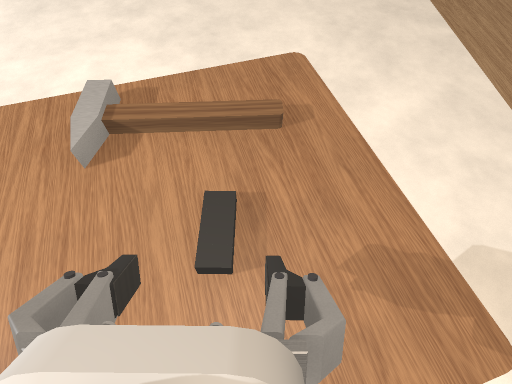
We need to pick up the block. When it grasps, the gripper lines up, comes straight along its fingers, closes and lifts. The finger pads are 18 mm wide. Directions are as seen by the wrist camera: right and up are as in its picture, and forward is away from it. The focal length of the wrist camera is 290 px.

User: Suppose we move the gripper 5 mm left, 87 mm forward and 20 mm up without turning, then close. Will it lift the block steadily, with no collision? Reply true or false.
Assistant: true

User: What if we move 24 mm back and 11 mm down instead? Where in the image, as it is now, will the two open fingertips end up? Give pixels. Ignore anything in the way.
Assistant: (117, 308) and (266, 310)

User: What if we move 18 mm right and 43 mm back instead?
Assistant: (140, 299) and (314, 300)

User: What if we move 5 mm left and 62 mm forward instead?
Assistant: (166, 247) and (256, 248)

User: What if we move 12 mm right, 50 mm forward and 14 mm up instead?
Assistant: (184, 230) and (280, 231)
